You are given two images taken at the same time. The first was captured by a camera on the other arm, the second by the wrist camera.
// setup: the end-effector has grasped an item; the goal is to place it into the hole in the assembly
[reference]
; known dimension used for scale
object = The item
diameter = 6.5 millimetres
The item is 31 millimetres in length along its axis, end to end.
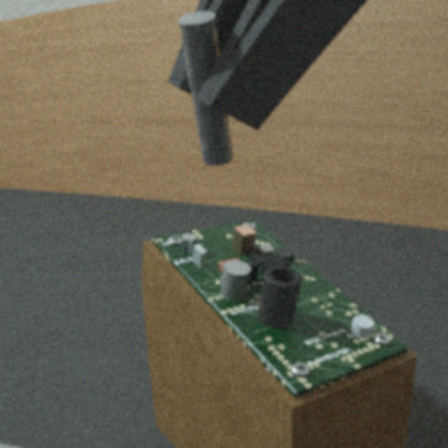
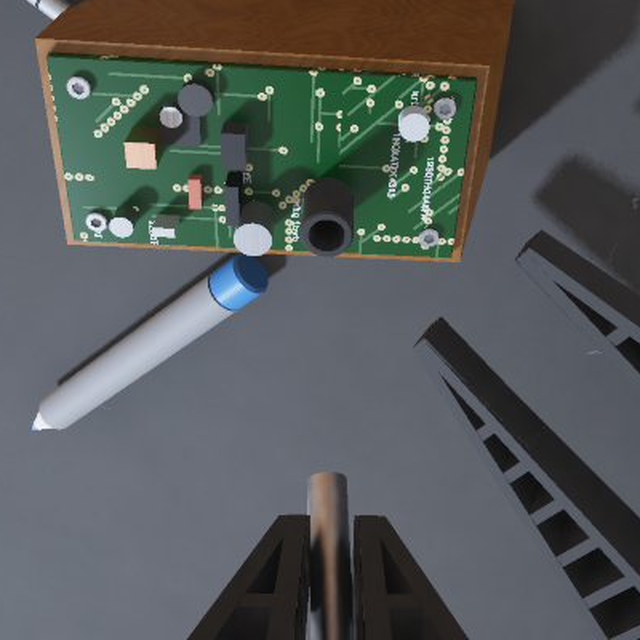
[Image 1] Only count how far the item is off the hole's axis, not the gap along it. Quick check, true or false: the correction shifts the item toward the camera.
False
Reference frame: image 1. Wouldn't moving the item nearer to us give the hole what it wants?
No
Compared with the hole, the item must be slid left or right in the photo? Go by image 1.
Right
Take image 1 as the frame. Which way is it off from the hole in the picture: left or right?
Left
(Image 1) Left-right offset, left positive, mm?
19 mm
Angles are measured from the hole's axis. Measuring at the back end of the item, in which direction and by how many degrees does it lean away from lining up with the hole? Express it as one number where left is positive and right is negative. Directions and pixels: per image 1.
+12°
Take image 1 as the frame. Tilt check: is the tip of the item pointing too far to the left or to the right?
right
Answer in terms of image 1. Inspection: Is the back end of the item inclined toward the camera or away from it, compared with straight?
The back end is inclined 15° toward the camera.
